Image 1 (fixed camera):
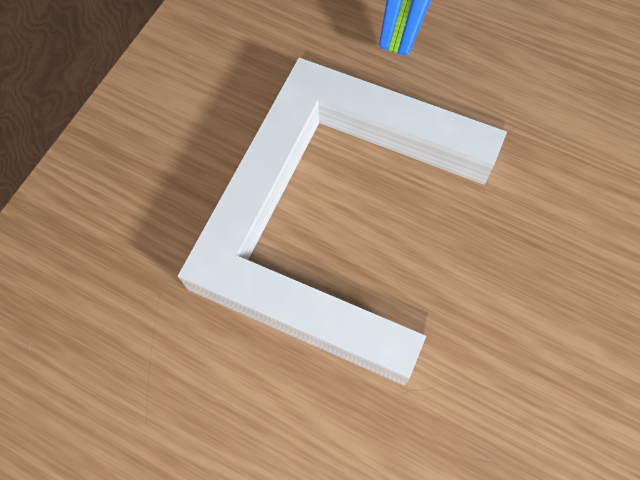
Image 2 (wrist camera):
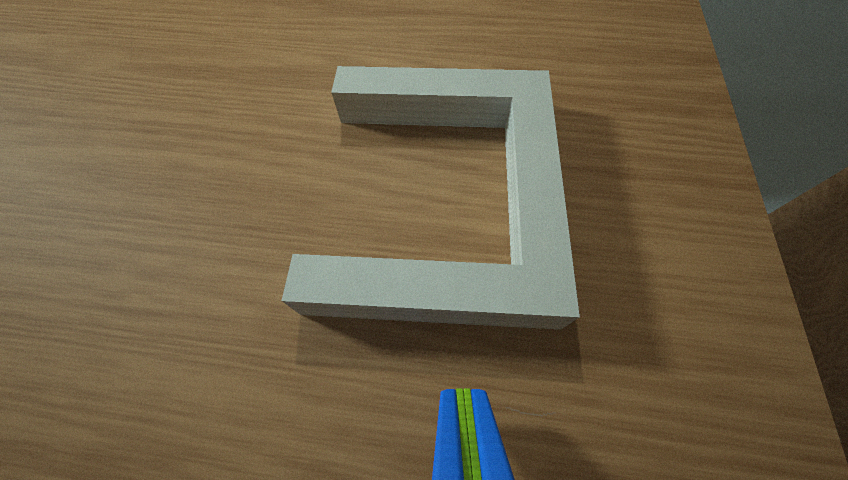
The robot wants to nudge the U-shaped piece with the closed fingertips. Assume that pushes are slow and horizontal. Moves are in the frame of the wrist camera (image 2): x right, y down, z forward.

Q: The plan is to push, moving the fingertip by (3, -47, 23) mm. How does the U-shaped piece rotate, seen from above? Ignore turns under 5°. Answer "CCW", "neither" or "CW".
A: neither

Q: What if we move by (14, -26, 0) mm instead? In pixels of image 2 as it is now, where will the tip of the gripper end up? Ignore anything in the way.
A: (503, 318)

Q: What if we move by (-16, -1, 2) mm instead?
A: (417, 390)
